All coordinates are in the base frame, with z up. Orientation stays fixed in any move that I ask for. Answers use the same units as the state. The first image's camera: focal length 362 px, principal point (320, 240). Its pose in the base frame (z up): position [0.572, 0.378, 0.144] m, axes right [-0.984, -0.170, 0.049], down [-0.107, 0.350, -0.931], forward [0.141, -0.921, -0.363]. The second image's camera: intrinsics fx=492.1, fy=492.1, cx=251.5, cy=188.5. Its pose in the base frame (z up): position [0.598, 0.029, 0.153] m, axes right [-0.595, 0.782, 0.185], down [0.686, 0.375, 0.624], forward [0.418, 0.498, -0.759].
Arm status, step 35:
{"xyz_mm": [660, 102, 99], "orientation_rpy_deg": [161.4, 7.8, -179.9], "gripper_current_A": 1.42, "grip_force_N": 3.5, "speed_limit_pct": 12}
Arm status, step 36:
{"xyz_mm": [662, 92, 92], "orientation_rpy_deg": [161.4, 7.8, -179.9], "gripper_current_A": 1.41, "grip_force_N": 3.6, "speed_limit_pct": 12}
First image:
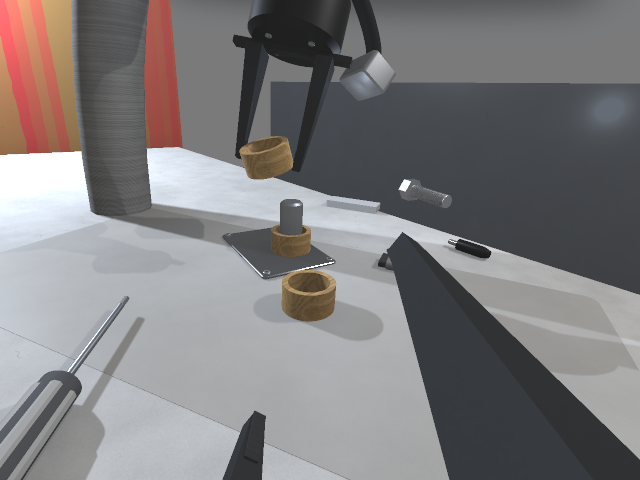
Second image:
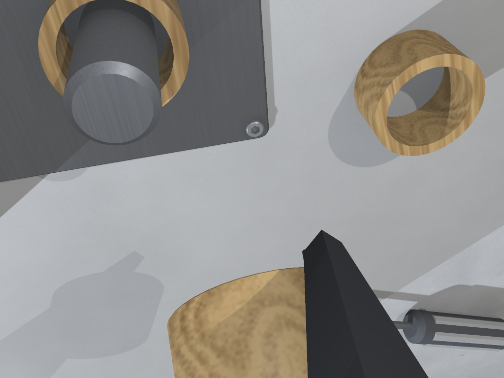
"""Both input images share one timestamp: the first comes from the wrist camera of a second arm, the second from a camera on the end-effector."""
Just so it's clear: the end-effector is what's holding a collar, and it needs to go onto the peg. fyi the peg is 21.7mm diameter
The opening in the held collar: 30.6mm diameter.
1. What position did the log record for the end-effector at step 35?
[660, 102, 99]
